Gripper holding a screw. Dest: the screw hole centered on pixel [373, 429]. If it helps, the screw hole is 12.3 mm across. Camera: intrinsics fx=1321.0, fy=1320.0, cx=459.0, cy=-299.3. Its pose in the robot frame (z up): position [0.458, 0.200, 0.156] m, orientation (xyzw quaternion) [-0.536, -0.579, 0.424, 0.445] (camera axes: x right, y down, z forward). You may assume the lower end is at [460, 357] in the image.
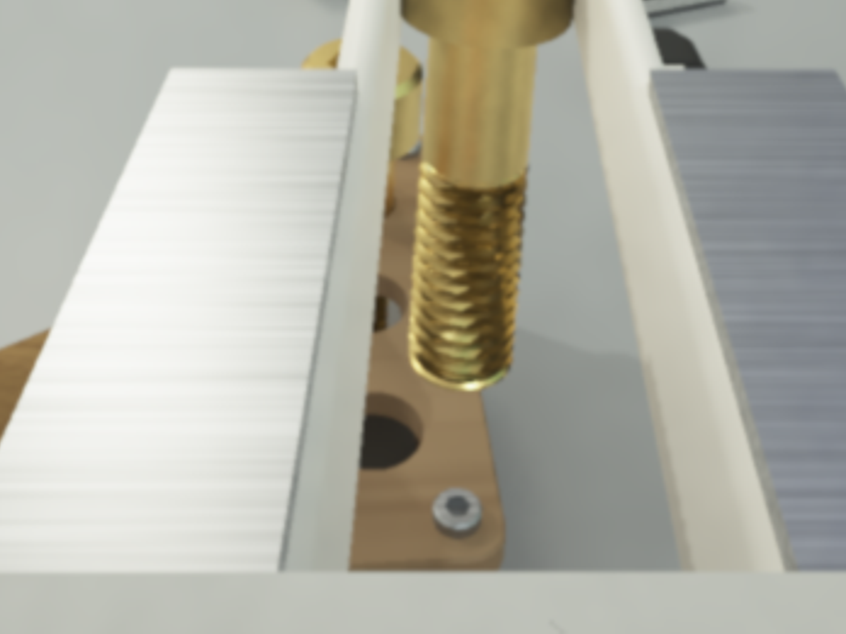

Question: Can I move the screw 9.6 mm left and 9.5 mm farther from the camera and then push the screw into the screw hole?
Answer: No. Tilt the screw's top 3 deg closer to the camera, pivoting on its lower end. Then make that move, and push it straight in.
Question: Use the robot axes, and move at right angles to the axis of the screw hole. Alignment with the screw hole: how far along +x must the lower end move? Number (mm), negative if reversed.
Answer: -9.4
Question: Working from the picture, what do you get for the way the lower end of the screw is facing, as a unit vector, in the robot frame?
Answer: [0.06, 0.00, -1.00]
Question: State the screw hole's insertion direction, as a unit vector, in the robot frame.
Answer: [0.00, 0.00, -1.00]
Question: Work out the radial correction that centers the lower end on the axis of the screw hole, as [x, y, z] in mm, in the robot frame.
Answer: [-9.4, -9.7, 0.0]
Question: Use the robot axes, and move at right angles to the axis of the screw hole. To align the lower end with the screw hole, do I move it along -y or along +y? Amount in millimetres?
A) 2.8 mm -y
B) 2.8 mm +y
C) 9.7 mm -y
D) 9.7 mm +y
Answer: C
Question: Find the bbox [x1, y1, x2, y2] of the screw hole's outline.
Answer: [323, 392, 423, 470]
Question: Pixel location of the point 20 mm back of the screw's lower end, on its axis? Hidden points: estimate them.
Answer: [472, 194]
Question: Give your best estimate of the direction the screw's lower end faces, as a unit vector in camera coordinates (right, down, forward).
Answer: [-0.06, 0.98, 0.19]
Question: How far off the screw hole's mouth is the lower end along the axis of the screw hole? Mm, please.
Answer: 19.4 mm
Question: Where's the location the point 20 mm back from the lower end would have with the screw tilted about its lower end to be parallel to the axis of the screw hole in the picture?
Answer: [471, 201]
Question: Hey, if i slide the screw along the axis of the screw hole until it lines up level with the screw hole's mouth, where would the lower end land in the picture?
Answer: [450, 499]
